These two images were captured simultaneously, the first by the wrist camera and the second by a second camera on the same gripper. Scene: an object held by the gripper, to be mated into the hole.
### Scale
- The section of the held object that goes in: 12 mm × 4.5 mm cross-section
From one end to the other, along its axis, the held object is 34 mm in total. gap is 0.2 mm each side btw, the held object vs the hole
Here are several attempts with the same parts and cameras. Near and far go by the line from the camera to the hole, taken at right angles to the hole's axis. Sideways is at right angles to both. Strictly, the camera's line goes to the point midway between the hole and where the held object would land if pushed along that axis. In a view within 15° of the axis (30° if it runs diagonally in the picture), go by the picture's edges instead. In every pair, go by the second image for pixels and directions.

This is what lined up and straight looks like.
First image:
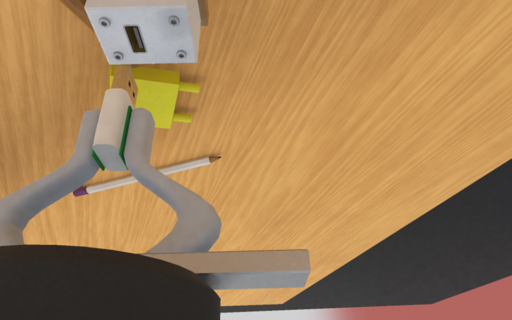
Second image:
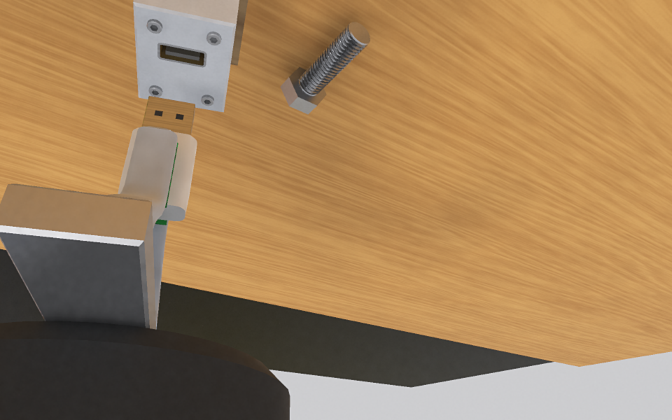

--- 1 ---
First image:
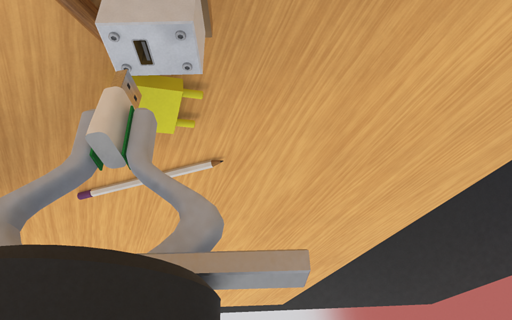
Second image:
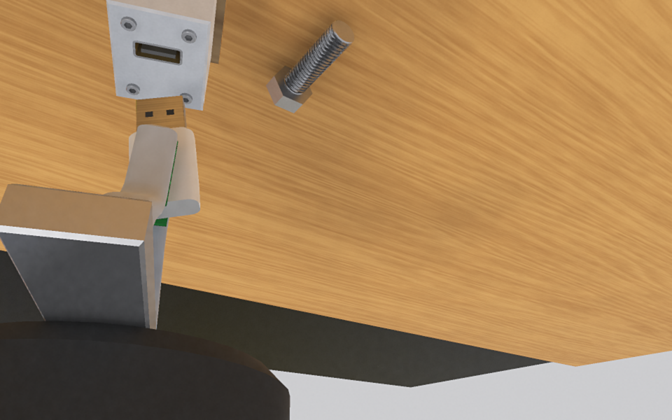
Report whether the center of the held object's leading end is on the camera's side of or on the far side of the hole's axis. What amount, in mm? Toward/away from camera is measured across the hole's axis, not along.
camera's side, 2 mm
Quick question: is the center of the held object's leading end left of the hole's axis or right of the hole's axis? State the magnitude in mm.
right, 4 mm
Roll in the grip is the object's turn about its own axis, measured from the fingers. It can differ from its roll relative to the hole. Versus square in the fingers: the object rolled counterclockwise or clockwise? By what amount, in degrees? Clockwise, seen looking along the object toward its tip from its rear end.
counterclockwise, 11°
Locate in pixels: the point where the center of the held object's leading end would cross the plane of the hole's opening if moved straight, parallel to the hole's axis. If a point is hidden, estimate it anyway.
[171, 52]
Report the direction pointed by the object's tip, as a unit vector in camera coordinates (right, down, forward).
[-0.20, -0.85, 0.48]

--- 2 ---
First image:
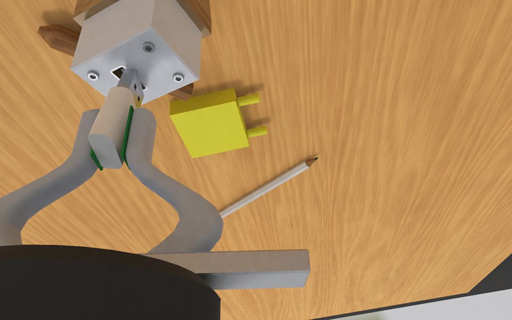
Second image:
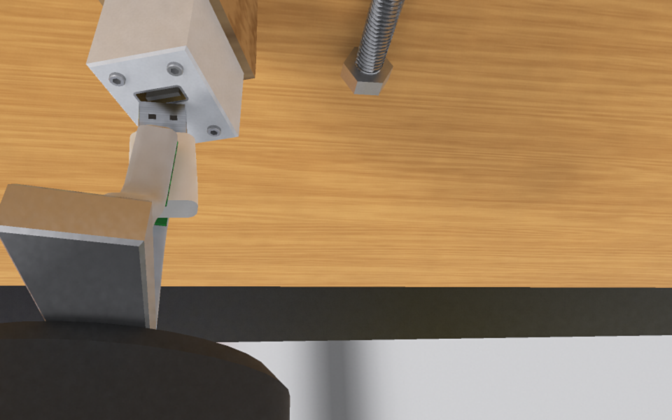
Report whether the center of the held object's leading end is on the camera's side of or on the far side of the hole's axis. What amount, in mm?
far side, 2 mm
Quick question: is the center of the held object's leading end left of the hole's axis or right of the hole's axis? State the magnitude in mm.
right, 1 mm
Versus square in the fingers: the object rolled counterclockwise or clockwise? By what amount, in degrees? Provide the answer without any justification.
clockwise, 1°
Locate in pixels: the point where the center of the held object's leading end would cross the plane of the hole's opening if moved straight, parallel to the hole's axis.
[163, 102]
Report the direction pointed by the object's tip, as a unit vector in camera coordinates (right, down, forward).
[-0.20, -0.81, 0.55]

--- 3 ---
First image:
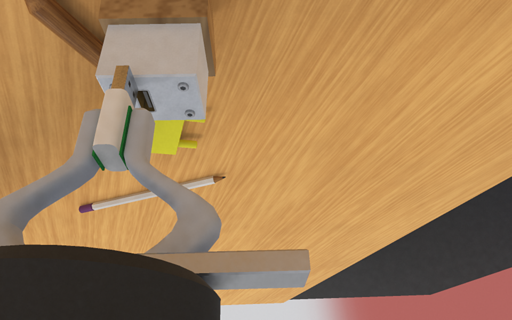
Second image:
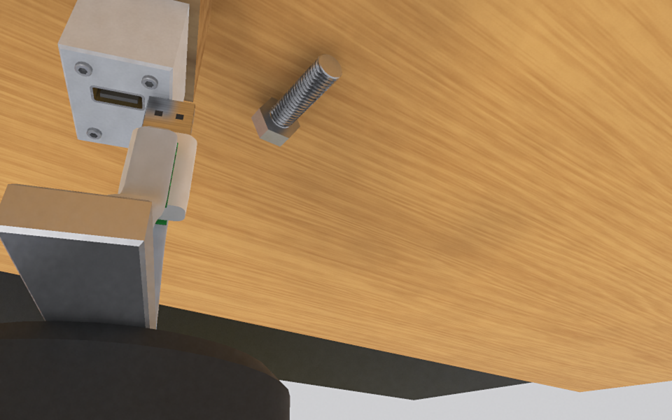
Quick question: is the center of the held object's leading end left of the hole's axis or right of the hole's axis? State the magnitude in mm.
right, 13 mm
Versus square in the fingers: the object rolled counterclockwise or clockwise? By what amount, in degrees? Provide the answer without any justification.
0°
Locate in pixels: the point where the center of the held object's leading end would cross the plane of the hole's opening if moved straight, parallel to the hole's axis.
[172, 102]
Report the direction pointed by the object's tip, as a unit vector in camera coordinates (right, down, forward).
[-0.02, -0.85, 0.53]
